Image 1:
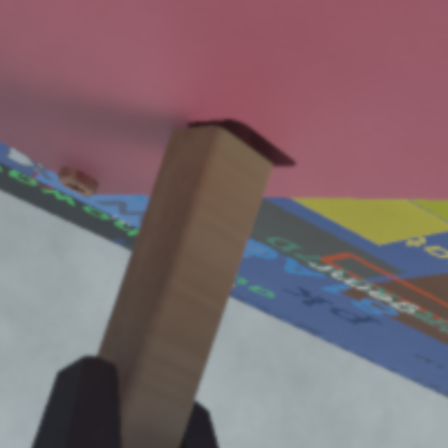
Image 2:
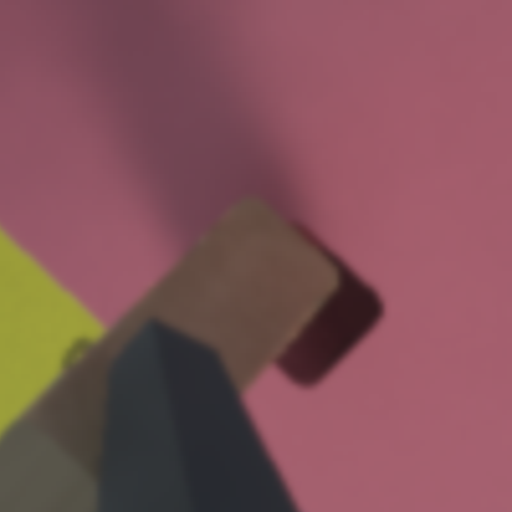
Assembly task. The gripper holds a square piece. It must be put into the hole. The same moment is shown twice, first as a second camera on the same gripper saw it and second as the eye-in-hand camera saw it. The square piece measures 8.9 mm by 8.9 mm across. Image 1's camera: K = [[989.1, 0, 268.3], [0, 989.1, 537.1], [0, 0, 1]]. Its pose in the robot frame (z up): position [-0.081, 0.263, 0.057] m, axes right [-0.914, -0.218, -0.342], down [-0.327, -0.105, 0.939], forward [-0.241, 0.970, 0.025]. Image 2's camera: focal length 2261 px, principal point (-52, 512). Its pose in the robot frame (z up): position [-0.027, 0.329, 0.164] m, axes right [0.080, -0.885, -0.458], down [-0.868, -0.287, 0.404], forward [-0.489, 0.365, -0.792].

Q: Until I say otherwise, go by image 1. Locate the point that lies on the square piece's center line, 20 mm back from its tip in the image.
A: (163, 325)

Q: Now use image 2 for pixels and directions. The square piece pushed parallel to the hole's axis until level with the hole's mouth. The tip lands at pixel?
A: (260, 274)

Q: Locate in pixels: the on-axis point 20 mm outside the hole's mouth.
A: (192, 411)

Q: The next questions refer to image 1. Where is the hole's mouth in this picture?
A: (241, 144)

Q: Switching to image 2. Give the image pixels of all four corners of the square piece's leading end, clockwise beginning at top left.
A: (249, 189), (346, 276), (267, 359), (174, 275)

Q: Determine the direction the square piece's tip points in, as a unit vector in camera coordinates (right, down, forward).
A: [0.43, -0.43, 0.79]

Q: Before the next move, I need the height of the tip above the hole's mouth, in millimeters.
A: 0

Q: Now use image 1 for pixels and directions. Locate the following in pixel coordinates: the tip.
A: (222, 149)

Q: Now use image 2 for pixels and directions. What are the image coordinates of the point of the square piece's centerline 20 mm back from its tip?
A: (155, 386)

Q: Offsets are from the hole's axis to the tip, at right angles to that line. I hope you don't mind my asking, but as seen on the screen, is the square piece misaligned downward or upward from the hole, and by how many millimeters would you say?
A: Upward, 2 mm

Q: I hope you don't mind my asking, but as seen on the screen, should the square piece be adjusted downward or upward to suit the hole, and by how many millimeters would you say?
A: Downward, 2 mm

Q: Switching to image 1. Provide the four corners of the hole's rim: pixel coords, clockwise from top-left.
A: (181, 122), (238, 118), (302, 166), (244, 167)

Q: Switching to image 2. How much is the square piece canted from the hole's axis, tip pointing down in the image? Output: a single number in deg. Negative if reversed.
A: -1

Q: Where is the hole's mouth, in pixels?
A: (299, 305)

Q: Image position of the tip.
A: (258, 276)

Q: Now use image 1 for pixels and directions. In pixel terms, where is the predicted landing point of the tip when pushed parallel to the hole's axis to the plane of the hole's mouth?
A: (223, 146)

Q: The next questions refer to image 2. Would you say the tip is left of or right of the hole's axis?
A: left

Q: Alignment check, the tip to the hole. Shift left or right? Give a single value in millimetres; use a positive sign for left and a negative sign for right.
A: -3

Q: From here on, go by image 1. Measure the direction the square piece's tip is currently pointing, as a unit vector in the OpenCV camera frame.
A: [0.32, -0.95, 0.00]

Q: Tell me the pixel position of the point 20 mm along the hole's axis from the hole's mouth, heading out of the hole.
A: (177, 324)

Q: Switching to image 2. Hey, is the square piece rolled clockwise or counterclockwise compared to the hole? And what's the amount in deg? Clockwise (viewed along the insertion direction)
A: 0°

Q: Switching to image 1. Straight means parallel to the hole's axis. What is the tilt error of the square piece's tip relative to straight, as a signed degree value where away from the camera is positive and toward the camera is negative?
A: +2°

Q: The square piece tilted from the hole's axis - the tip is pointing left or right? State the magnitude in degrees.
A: 1° left

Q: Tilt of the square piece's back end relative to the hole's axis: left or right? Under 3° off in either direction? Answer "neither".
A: neither
